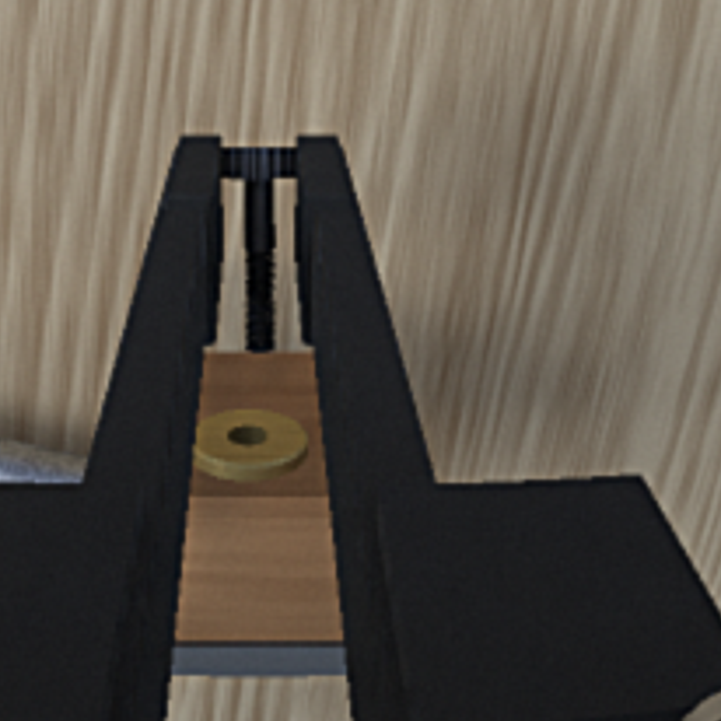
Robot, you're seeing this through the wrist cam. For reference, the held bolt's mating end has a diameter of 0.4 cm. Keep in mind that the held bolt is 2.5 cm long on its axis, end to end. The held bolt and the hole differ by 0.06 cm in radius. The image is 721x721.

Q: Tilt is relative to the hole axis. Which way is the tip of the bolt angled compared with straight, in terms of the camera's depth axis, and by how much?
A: Toward the camera, 14°

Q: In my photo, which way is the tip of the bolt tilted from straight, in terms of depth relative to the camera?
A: Toward the camera

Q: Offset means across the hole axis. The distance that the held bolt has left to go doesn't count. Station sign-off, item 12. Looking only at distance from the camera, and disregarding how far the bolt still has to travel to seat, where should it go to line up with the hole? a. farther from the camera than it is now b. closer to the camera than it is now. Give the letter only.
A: b

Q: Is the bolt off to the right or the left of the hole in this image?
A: The right
